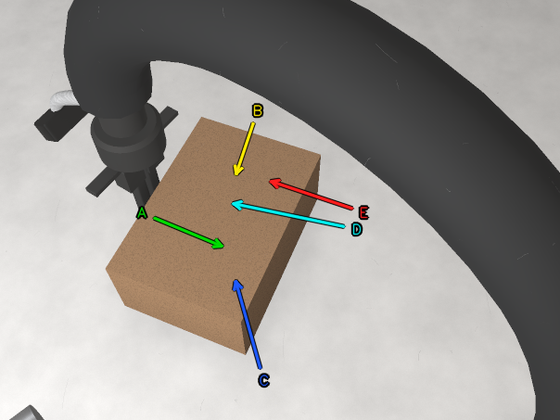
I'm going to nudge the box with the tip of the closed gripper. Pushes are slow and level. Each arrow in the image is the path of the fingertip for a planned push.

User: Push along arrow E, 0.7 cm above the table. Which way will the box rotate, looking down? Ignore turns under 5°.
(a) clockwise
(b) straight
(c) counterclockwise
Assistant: c
